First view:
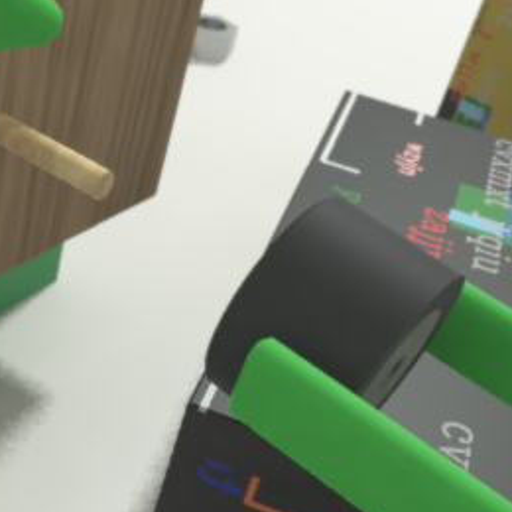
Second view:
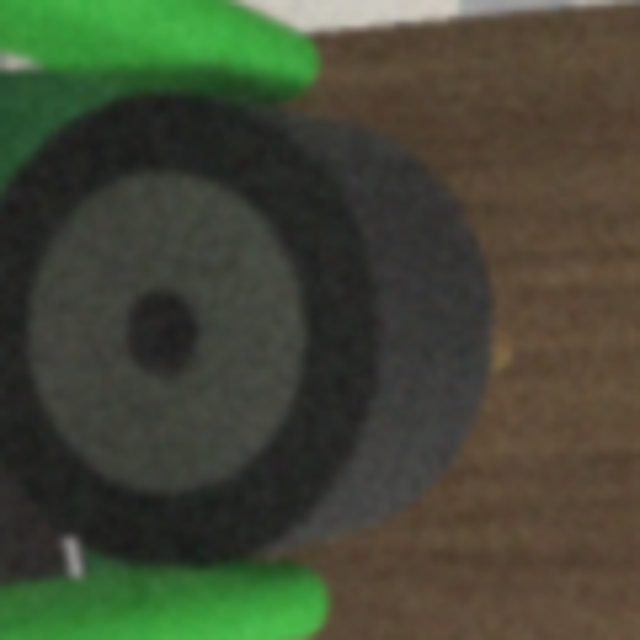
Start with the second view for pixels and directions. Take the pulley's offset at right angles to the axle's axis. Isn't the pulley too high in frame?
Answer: Yes

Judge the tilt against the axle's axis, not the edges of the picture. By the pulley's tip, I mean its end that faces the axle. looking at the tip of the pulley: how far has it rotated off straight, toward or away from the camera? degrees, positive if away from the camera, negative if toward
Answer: -7°

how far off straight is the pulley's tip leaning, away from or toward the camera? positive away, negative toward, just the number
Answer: -7°
